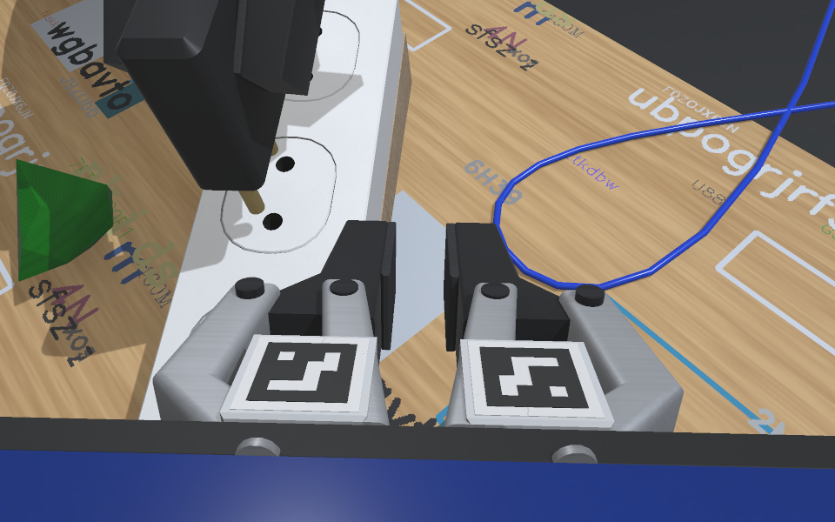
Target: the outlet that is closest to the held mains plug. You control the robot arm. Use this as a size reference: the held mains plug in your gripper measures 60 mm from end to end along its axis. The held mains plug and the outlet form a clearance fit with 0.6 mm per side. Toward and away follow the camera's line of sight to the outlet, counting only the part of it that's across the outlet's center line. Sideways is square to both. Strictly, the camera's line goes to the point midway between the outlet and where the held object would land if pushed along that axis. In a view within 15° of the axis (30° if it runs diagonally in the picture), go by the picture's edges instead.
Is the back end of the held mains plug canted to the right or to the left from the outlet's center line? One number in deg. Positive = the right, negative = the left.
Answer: 1
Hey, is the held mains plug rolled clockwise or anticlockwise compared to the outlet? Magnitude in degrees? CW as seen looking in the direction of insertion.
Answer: anticlockwise, 1 deg
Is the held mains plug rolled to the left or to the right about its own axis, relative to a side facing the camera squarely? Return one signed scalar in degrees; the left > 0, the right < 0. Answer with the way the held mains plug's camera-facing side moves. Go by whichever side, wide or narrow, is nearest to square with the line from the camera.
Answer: 31
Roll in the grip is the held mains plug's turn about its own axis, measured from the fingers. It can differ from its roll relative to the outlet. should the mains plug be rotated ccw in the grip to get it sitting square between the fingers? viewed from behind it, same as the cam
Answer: no
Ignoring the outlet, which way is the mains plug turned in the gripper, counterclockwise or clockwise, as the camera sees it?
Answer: It's turned counterclockwise in the gripper.
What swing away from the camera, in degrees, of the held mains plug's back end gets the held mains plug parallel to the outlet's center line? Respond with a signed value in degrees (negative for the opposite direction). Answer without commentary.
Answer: -3
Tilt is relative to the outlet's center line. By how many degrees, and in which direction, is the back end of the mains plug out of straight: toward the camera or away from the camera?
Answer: 3°, away from the camera
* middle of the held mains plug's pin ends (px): (264, 179)
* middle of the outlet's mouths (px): (279, 192)
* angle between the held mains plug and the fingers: 57 deg
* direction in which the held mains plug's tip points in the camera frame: [0.07, 0.49, 0.87]
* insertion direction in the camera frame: [0.06, 0.44, 0.89]
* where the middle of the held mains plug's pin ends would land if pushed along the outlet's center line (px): (271, 194)
